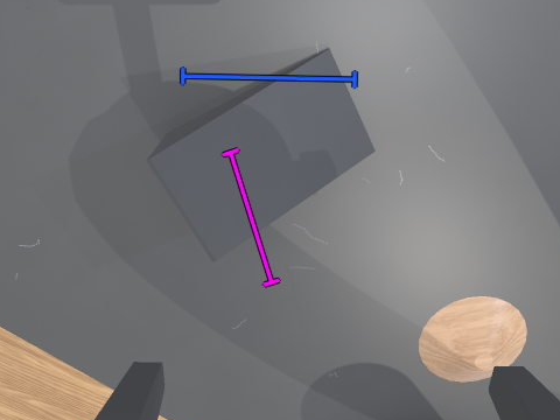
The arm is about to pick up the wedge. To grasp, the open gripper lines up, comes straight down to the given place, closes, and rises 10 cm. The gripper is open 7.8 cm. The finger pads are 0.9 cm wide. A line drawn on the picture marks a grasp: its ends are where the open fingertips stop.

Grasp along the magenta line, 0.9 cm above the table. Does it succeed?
No
